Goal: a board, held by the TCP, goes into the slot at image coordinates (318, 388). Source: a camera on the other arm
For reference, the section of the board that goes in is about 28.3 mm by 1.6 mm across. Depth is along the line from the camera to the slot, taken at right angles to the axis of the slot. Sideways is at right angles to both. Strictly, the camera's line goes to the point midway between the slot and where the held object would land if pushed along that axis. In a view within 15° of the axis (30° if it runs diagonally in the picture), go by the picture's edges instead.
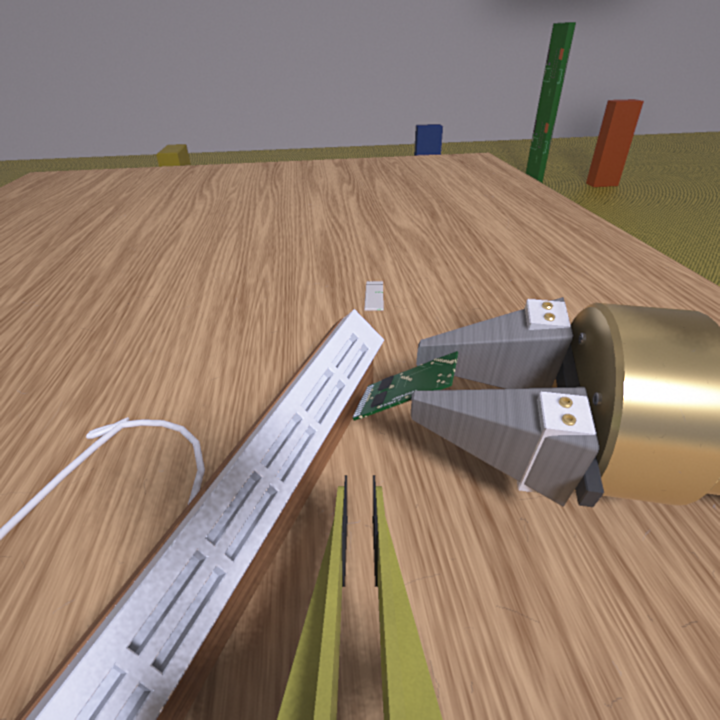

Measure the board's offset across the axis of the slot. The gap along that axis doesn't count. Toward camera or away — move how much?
13.0 mm toward the camera.

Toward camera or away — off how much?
13.0 mm away from the camera.

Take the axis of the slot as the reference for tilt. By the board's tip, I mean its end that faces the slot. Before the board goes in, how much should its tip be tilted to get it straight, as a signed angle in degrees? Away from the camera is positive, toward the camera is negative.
+10°

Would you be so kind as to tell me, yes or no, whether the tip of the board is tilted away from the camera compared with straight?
No

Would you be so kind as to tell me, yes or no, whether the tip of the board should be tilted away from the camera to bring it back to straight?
Yes

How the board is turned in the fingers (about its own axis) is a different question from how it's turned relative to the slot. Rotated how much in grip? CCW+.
-15°

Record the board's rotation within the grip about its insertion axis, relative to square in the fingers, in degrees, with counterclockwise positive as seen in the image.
-15°

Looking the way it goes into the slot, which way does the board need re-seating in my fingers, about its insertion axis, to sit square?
Counterclockwise

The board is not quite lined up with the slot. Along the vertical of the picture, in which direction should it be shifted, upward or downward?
Upward

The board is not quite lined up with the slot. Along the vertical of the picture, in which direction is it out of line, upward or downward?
Downward

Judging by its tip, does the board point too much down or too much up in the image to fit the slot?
up

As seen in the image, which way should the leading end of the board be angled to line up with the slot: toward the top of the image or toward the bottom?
bottom
